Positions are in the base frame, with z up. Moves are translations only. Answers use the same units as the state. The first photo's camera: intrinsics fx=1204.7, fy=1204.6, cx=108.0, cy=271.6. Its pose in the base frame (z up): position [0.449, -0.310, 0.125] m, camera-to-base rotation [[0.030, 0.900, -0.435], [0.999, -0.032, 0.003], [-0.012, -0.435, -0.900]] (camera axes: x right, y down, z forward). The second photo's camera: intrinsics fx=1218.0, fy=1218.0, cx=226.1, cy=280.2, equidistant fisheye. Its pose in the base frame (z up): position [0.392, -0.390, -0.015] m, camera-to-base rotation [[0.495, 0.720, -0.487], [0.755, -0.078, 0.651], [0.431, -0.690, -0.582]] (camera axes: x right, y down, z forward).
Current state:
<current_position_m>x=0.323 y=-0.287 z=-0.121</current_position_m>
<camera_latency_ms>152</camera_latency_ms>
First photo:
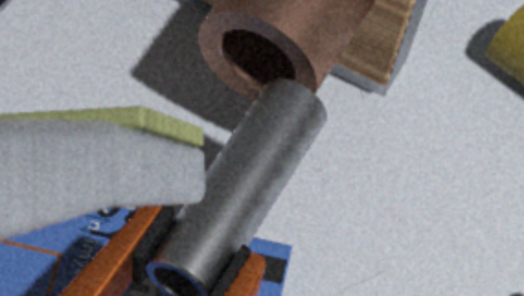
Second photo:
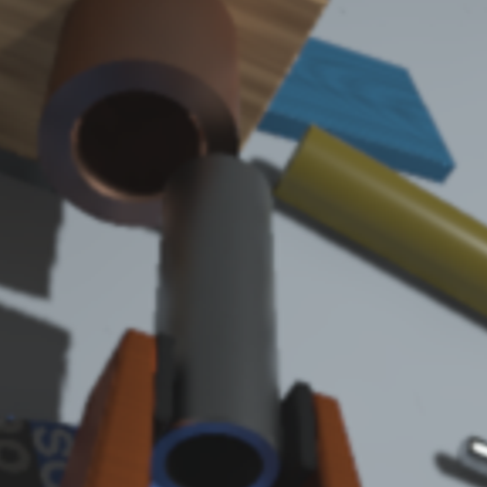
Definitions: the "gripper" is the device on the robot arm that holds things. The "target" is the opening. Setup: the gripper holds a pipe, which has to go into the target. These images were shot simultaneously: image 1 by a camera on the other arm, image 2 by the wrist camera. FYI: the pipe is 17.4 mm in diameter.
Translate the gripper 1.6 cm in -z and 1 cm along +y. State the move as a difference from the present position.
x=0.000 y=0.010 z=-0.016

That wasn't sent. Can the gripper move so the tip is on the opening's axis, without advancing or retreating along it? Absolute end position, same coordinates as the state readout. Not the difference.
x=0.315 y=-0.299 z=-0.121
